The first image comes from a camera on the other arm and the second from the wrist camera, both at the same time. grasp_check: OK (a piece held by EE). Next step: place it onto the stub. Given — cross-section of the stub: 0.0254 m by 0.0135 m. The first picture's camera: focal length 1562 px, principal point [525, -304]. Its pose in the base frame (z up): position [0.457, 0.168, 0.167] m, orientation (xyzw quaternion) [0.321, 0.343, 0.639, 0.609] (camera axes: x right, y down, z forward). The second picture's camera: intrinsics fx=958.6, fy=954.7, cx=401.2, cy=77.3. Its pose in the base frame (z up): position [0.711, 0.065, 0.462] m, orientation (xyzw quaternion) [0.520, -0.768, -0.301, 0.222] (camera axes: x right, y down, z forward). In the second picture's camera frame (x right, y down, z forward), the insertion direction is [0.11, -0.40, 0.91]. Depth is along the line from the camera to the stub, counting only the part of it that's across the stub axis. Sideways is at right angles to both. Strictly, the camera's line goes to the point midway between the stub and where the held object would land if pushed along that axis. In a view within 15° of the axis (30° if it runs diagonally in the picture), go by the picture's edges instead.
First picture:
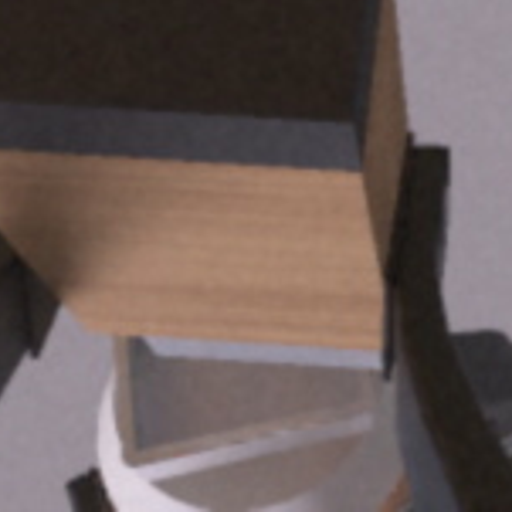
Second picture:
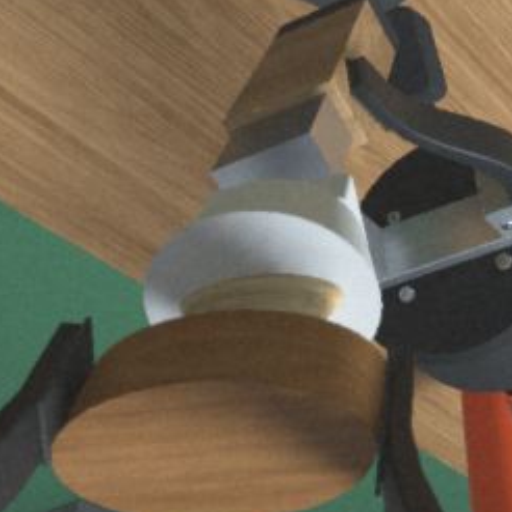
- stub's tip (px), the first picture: [278, 299]
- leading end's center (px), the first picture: [242, 360]
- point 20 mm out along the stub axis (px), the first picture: [294, 339]
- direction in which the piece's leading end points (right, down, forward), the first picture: [0.05, -0.58, -0.81]
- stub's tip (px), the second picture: [273, 177]
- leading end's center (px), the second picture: [289, 219]
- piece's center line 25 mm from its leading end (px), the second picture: [264, 293]
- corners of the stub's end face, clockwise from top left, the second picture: [209, 172], [309, 132], [338, 183], [240, 220]
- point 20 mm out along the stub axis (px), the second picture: [251, 227]
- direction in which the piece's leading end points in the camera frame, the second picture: [0.07, -0.41, 0.91]
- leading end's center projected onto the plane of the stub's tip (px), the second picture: [302, 184]
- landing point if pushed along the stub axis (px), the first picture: [227, 332]
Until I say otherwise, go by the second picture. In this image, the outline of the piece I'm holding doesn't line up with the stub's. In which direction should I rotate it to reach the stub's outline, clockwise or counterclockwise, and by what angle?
Counterclockwise, 15.8°.
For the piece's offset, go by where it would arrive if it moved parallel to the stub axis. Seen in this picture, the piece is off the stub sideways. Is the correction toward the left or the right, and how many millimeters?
Toward the left, 6 mm
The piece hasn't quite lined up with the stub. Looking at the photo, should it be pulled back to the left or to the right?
It should be pulled back to the left.
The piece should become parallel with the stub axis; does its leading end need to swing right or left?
right
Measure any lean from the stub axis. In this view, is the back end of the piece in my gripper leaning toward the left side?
No
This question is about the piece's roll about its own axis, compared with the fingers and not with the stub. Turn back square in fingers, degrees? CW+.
+14.2°
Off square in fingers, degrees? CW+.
-14.2°
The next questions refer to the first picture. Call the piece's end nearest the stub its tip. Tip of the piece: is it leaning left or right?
Right.
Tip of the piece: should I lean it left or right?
Left.
